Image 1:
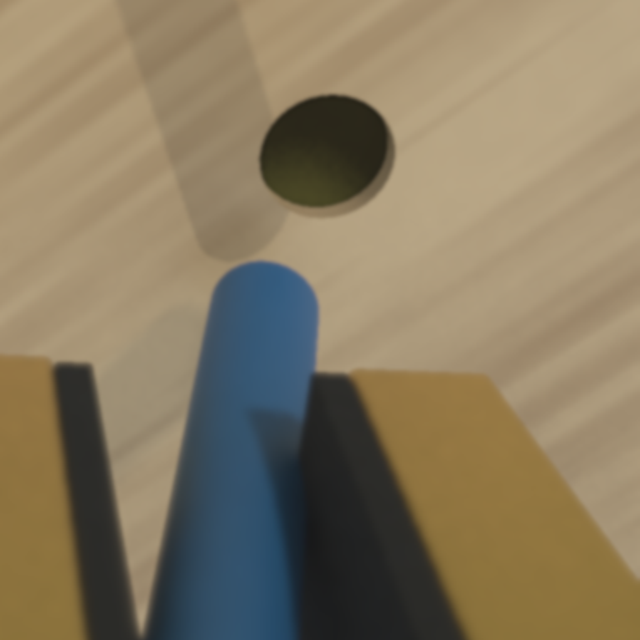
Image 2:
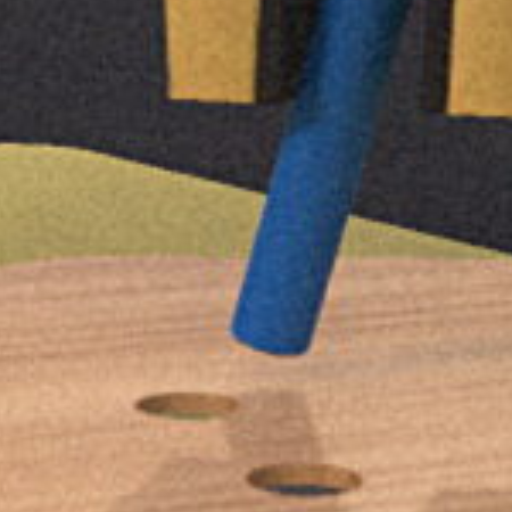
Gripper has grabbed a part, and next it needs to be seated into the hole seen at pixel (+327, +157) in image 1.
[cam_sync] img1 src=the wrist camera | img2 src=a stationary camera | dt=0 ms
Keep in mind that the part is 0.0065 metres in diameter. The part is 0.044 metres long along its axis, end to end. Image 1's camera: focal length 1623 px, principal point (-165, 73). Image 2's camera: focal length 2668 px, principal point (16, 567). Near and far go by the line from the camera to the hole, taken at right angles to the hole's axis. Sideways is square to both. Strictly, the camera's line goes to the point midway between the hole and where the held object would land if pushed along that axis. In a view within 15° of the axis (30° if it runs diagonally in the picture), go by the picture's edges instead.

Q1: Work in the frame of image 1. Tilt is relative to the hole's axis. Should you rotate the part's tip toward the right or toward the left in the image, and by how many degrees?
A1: Toward the left, 12.6°
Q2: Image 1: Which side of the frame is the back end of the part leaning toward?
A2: Left
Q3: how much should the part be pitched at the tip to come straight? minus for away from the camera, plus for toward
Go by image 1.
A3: +7.5°
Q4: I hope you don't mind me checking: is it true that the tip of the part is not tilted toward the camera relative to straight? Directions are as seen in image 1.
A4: Yes
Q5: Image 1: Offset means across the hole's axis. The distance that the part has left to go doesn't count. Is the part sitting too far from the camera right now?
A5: Yes
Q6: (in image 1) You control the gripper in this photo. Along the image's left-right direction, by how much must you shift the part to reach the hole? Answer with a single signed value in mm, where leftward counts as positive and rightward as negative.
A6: -7.6 mm
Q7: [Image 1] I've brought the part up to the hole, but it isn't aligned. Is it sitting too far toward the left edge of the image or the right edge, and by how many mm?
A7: The left edge, 7.6 mm
